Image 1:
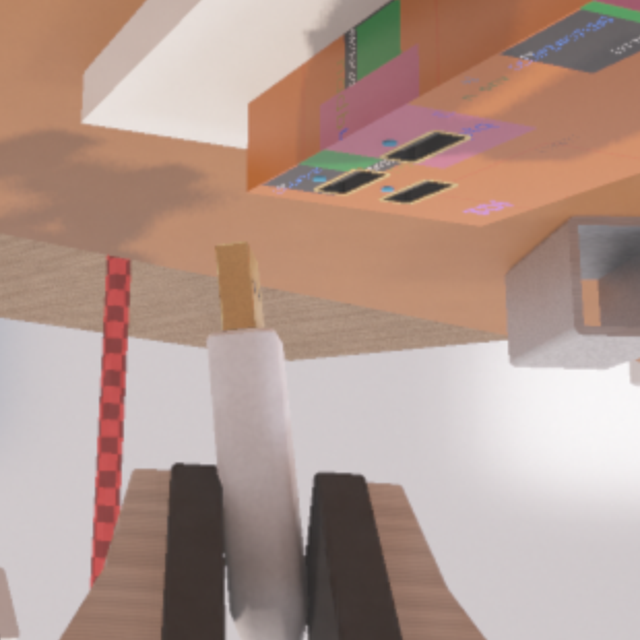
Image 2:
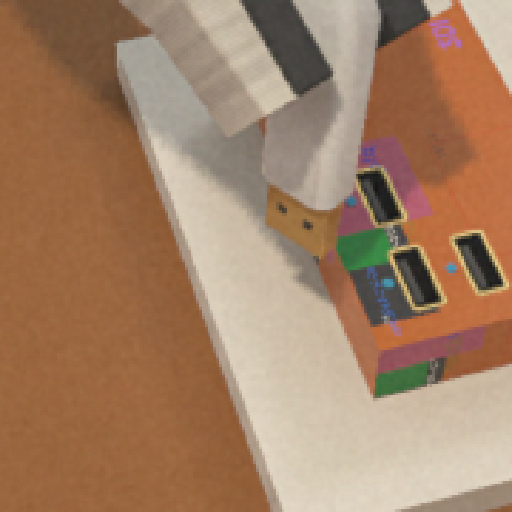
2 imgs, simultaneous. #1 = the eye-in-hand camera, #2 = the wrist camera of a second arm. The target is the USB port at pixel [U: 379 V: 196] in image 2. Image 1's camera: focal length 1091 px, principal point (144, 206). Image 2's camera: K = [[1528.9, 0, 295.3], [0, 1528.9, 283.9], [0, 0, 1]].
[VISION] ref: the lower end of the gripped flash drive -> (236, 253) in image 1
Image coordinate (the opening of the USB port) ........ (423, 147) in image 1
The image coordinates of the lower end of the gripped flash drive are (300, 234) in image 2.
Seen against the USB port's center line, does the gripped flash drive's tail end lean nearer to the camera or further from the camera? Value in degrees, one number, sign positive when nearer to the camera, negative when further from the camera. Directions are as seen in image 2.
-6.4
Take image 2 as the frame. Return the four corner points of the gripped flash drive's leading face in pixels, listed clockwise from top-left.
(263, 223), (281, 210), (337, 246), (320, 260)
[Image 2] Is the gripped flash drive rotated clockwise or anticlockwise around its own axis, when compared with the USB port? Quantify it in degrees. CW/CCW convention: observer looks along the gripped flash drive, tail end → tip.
Anticlockwise, 32.4 degrees
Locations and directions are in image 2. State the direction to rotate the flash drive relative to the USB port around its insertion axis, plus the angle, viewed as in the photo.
clockwise, 32.4°
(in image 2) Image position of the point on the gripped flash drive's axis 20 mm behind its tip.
(312, 144)
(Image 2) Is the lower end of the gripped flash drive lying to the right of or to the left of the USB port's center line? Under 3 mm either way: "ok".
Left
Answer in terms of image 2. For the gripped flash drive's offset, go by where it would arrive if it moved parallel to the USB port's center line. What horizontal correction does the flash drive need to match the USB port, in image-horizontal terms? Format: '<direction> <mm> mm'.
right 13 mm
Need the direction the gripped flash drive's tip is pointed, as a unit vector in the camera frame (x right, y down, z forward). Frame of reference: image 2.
[-0.09, 0.68, 0.73]
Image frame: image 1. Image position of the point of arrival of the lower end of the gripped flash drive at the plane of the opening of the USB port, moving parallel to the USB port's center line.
(238, 156)
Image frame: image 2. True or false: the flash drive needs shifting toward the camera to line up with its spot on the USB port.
False
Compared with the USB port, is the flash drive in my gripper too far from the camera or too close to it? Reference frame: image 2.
It's too close to the camera.
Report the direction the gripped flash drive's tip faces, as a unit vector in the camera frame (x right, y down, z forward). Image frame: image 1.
[-0.07, -0.95, 0.30]
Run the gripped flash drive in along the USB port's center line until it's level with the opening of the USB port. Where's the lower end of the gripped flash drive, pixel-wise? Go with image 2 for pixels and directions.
(297, 286)
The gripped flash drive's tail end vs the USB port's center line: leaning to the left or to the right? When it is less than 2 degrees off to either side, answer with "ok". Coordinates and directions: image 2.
Right
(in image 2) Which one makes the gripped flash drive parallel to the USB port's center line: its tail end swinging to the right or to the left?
Left
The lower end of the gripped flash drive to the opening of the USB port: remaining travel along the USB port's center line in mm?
14 mm
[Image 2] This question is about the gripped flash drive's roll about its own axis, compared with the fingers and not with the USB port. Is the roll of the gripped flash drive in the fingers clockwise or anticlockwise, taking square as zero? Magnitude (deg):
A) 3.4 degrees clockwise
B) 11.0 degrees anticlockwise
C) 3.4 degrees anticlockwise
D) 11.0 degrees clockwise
B
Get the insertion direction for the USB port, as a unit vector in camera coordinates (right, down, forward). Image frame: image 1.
[0.04, -0.97, 0.26]
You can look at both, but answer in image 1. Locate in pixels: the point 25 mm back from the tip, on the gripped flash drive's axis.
(254, 435)
